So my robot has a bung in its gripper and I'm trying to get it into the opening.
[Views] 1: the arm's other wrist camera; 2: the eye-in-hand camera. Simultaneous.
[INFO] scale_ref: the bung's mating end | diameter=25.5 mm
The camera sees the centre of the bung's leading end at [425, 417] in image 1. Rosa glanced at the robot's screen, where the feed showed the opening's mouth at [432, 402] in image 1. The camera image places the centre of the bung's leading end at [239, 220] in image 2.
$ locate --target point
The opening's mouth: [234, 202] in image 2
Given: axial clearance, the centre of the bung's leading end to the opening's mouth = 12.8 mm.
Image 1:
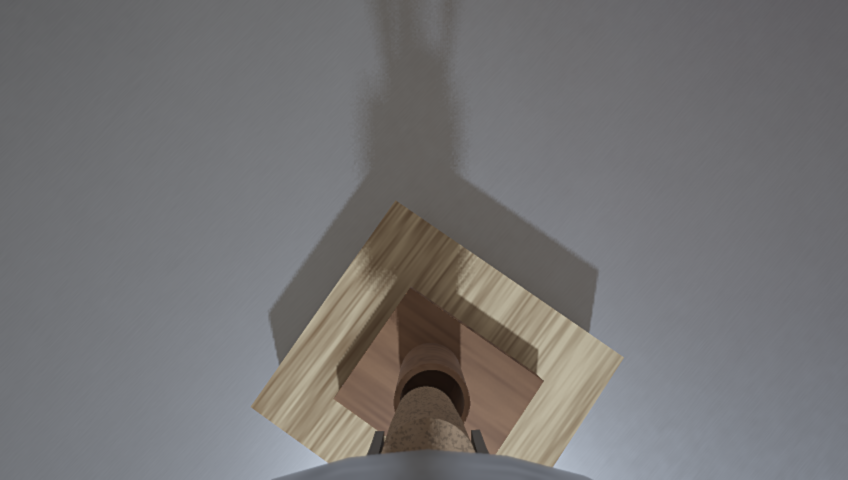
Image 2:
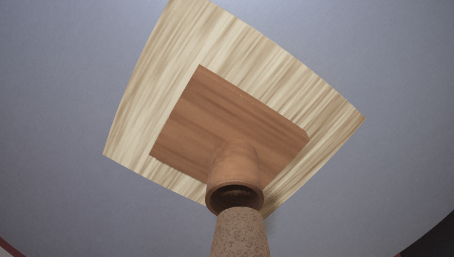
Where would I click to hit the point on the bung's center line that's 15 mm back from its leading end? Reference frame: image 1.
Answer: [426, 435]
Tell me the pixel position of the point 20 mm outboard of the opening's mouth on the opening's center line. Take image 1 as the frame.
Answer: [433, 424]
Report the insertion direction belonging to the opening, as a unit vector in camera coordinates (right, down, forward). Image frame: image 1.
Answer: [0.00, 0.06, 1.00]
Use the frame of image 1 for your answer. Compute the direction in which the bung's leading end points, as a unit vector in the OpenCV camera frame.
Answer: [-0.02, 0.09, 1.00]
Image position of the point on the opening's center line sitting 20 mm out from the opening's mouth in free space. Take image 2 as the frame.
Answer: [234, 233]
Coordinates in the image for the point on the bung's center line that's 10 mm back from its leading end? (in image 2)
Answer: [240, 238]
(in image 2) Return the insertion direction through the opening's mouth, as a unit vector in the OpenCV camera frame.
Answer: [0.02, -0.49, 0.87]
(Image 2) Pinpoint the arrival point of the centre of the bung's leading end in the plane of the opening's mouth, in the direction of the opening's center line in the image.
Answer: [239, 201]
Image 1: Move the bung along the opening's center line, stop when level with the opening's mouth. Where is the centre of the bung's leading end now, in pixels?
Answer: [425, 404]
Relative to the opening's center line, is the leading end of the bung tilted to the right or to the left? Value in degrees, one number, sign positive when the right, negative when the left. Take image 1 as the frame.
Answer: -1
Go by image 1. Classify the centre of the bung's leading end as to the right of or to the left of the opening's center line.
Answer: Left
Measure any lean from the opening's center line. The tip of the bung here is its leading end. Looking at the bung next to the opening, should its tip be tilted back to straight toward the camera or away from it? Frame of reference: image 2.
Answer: Its tip should be tilted back away from the camera.
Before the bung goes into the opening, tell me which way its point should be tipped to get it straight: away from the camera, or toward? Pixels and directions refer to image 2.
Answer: Away
